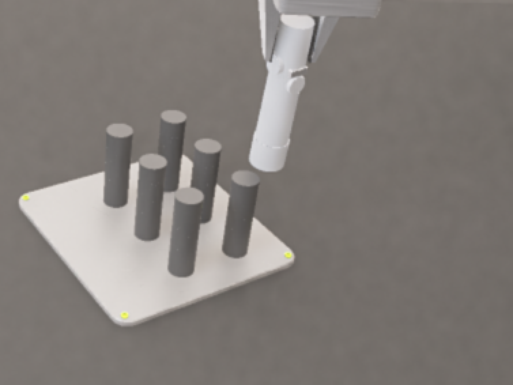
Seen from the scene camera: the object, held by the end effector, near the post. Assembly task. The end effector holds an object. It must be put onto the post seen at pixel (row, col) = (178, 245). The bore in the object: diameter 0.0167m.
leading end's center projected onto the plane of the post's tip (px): (266, 164)
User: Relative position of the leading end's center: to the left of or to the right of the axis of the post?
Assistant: right
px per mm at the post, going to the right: 1.8
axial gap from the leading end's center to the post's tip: 0.0020 m
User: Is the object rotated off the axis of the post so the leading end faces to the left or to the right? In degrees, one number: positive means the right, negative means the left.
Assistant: -2.3
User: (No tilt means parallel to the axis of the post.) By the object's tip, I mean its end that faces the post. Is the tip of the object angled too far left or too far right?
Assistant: Too far left
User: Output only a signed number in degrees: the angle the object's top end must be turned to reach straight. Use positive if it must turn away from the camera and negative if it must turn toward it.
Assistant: 3.1
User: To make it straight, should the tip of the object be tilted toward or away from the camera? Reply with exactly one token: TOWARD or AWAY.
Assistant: TOWARD
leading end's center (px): (266, 161)
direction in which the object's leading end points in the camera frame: [-0.11, 0.78, 0.62]
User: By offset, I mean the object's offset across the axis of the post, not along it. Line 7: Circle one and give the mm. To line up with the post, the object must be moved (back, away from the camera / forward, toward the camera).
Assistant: Forward, toward the camera, 17.4 mm
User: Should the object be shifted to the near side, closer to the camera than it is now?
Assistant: Yes
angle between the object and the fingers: 3.3°
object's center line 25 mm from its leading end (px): (274, 124)
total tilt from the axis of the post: 3.9°
